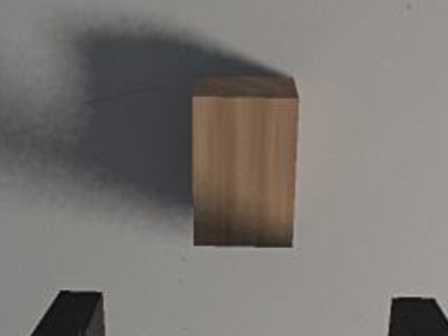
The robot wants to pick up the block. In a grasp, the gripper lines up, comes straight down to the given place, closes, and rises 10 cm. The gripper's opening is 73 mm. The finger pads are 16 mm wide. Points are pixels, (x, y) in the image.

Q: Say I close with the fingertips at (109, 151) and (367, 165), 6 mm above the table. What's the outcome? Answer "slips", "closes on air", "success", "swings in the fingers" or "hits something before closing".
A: success
